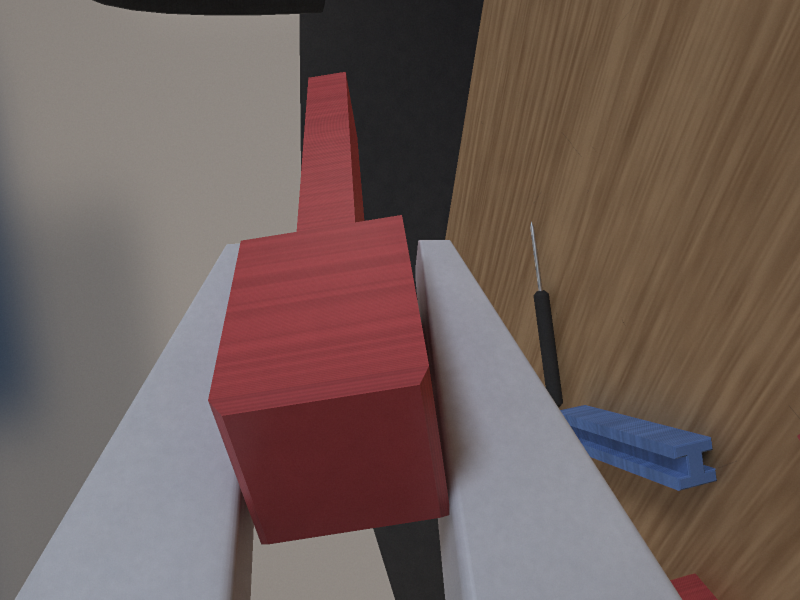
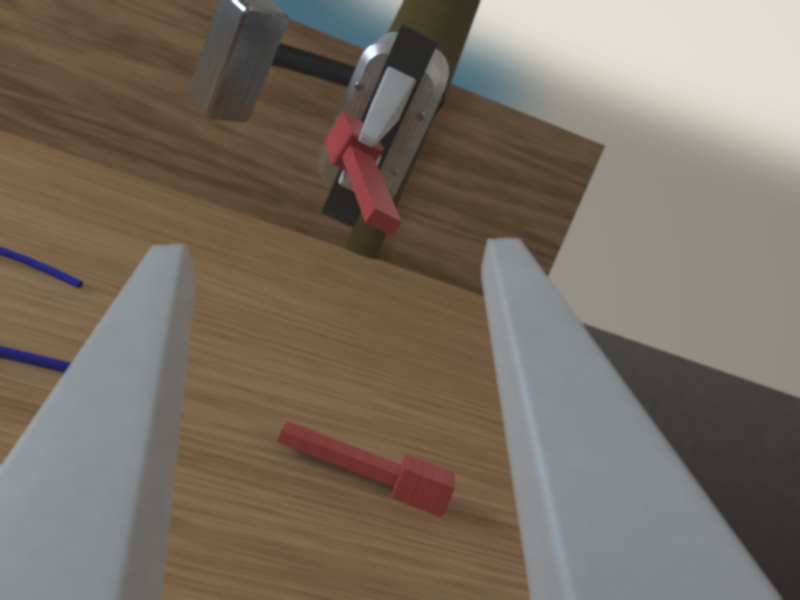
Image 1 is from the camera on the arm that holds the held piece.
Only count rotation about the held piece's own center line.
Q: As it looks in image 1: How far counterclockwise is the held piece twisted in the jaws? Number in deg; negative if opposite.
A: 9
